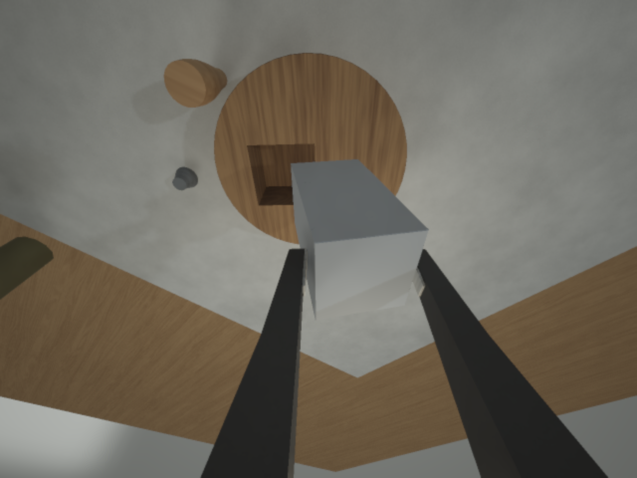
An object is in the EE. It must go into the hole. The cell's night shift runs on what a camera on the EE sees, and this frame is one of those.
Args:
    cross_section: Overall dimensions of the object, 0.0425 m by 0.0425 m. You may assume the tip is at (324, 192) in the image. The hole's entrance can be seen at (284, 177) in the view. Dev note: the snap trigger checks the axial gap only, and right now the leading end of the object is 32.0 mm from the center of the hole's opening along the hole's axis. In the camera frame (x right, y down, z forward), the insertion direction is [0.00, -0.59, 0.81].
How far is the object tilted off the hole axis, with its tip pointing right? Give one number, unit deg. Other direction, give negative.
-11
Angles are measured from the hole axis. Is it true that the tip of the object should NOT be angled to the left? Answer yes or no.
yes
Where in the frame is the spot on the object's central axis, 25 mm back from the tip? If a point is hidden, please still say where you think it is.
(333, 210)
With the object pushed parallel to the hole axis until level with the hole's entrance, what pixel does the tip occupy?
(323, 174)
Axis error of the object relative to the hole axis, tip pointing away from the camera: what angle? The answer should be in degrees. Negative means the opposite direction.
2
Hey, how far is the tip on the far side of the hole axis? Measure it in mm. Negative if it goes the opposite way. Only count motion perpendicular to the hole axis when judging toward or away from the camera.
-6.9
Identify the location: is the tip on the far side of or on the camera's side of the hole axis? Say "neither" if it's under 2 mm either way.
Camera's side
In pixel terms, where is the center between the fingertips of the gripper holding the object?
(356, 252)
